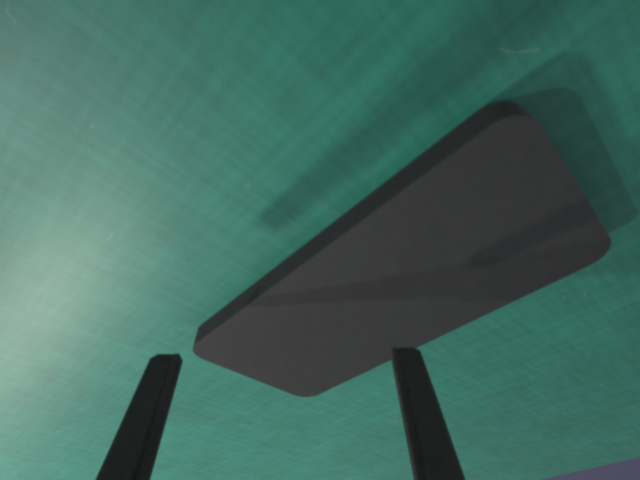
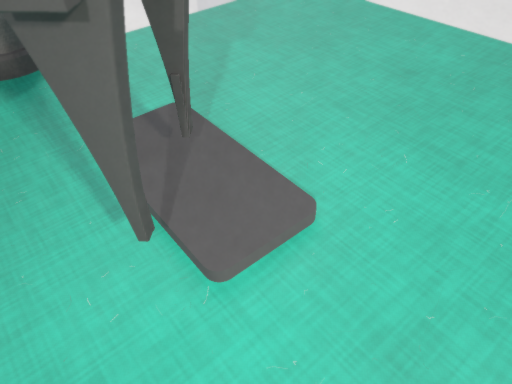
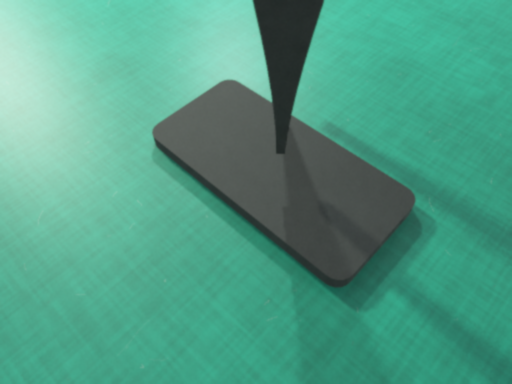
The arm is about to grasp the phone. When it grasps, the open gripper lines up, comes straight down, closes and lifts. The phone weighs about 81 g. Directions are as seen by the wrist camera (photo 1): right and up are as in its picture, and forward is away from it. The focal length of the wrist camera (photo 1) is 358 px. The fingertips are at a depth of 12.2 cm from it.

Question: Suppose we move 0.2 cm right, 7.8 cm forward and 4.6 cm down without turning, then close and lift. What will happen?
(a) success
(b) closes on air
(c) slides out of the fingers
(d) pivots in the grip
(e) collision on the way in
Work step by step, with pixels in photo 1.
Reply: Open fingertips: [239, 394] and [367, 390]
Their height above the table: 0.2 cm
Way in: clear.
Between the pads: nothing. They close 0.7 cm to the side of it.
Answer: b
